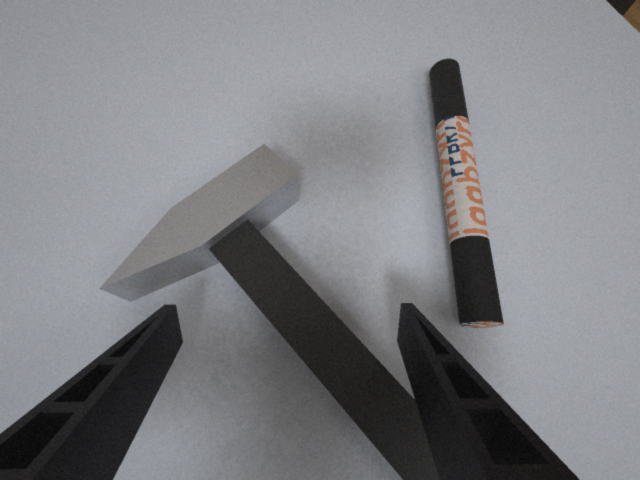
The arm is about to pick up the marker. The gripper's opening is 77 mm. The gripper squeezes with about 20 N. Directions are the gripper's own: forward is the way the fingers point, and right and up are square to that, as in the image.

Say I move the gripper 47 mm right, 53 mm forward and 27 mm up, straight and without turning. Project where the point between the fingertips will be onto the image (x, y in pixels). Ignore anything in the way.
[396, 205]

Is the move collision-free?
No

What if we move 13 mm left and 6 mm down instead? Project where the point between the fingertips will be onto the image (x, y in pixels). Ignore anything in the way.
[254, 337]

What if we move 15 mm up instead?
[287, 286]

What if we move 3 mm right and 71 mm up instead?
[292, 106]

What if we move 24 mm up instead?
[286, 262]

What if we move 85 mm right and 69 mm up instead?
[588, 113]
